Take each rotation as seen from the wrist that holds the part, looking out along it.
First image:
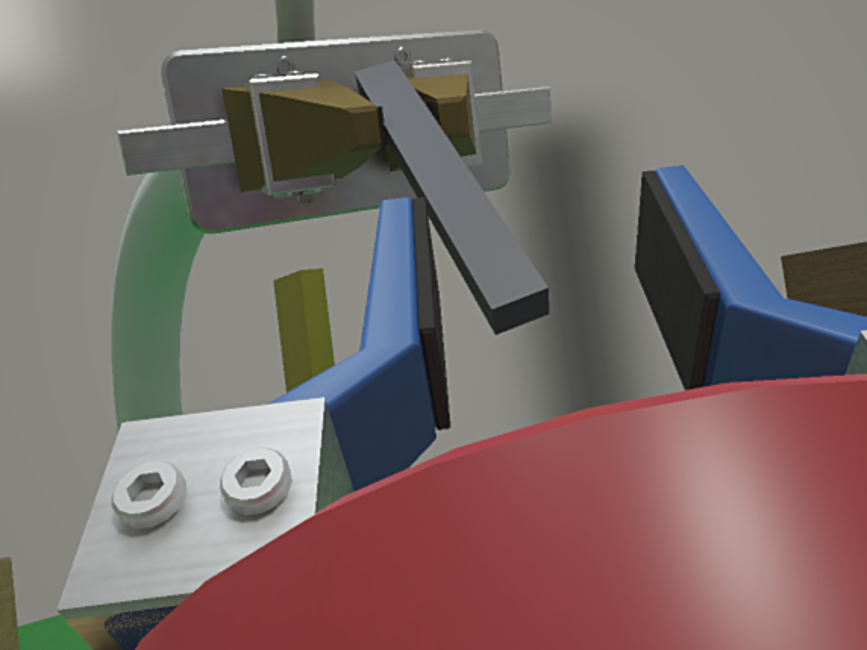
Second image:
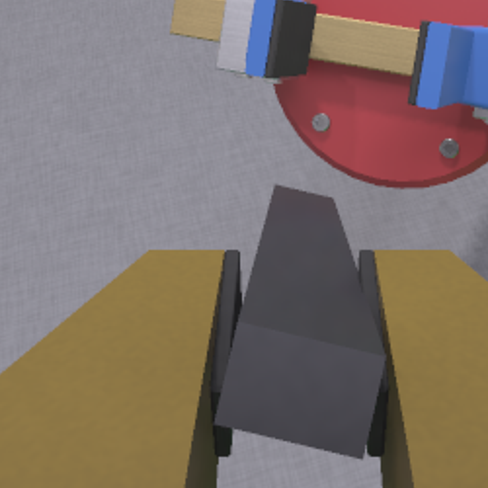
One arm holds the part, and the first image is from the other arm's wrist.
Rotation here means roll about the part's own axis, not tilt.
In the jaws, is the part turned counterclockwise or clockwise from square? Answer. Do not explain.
clockwise
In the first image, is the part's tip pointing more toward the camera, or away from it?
toward
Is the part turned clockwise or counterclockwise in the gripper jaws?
clockwise
